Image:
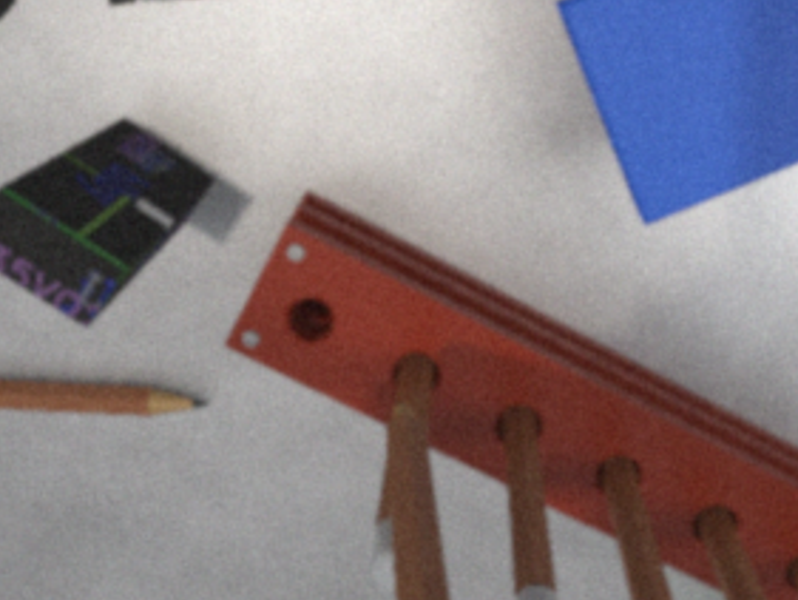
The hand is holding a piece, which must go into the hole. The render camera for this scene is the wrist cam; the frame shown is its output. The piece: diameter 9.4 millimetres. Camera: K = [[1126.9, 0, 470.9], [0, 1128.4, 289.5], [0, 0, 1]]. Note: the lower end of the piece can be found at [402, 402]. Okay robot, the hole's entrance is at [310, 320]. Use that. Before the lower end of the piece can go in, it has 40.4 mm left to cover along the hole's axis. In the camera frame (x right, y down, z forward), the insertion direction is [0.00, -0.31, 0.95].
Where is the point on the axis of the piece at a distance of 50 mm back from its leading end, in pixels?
[413, 509]

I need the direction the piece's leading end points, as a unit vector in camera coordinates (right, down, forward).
[-0.10, -0.30, 0.95]

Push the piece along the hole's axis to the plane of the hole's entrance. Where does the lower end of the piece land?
[411, 339]

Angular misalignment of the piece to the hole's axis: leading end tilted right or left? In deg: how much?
Left, 5.1°

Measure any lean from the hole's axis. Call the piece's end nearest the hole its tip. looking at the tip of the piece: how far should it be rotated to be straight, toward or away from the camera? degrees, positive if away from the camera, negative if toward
-2.3°

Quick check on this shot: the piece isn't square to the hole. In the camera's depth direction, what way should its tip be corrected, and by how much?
Toward the camera, 2.3°

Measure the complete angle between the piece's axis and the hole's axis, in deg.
5.6°
